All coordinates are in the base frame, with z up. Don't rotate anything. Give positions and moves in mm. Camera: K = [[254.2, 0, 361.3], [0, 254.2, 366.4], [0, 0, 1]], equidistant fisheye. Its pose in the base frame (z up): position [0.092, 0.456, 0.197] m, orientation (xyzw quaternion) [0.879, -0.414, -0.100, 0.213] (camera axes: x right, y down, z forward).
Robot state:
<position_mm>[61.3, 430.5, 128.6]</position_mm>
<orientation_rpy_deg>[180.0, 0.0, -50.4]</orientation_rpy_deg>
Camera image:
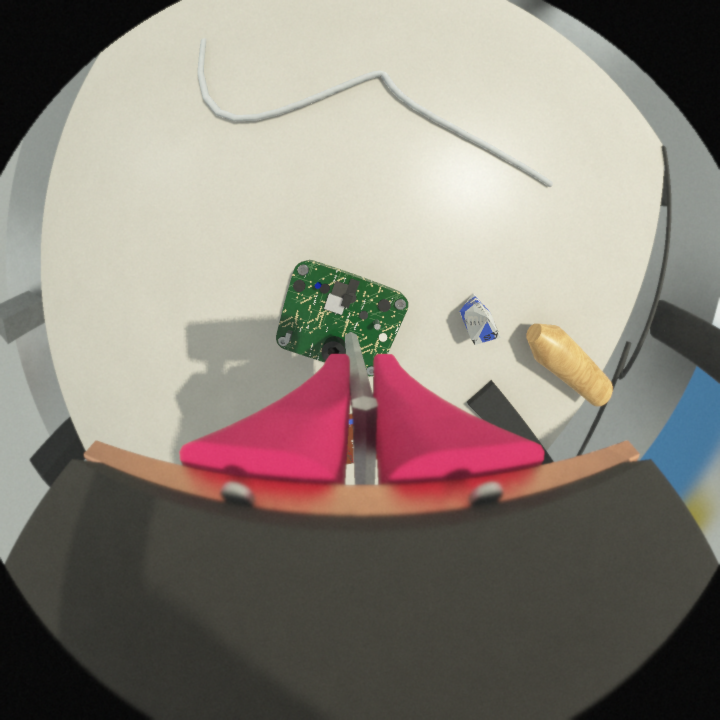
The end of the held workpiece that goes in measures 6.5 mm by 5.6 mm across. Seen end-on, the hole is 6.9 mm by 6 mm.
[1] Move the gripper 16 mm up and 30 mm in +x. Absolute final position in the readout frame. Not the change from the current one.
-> [91.3, 430.5, 144.6]
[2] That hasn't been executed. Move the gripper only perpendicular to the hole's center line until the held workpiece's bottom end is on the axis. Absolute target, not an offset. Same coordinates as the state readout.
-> [41.8, 428.7, 128.6]
